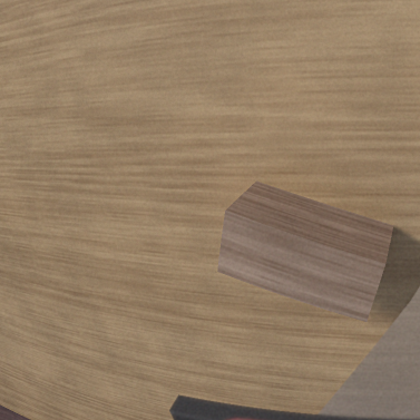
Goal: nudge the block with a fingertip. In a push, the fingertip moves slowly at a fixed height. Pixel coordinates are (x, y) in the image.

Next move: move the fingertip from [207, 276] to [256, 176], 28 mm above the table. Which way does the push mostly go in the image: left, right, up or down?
up

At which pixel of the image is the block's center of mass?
[307, 248]

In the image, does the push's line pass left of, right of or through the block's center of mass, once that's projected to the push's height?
Left of it

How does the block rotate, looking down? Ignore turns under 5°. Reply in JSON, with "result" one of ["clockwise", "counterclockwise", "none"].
{"result": "clockwise"}
